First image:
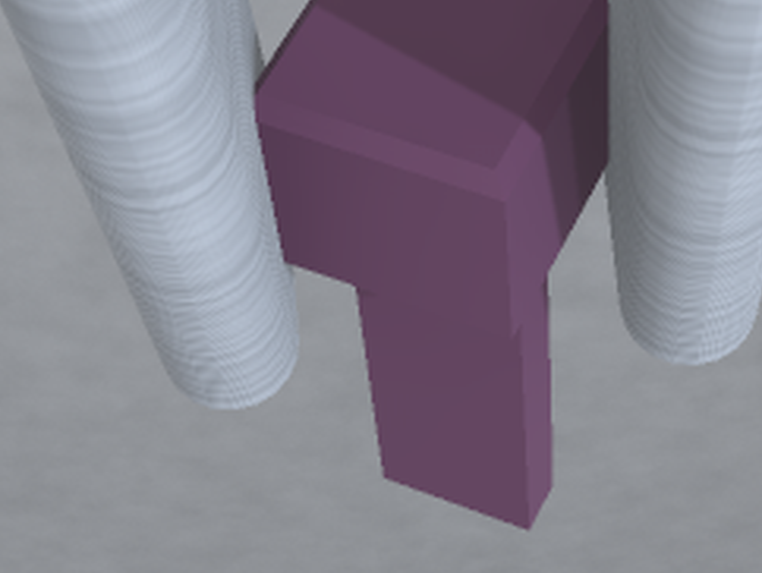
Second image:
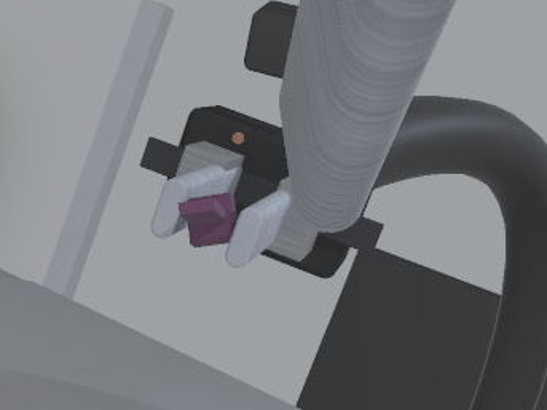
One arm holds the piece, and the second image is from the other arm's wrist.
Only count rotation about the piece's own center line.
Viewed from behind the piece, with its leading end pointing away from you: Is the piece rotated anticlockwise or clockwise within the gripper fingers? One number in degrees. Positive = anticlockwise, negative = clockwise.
-29
